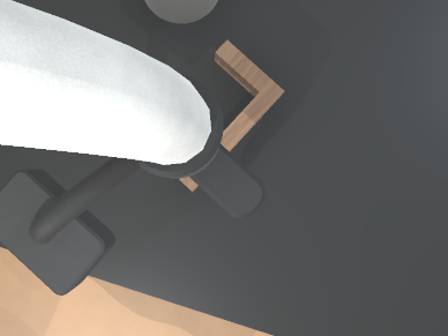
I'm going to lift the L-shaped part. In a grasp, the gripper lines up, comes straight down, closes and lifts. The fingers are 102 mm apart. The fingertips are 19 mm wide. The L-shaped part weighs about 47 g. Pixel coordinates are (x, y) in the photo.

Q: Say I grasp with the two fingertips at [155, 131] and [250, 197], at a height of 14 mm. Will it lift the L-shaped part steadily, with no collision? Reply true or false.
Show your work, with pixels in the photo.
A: Way in: clear.
The fingers overlap it by 16 mm from their tips.
Width at the pads: 17 mm
Once gripped, the pads press on it head-on.
Weight: about 47 g
Center of mass: [234, 116], 52 mm horizontally from the middle of where it's gripped
The pads can hold that.
Answer: true
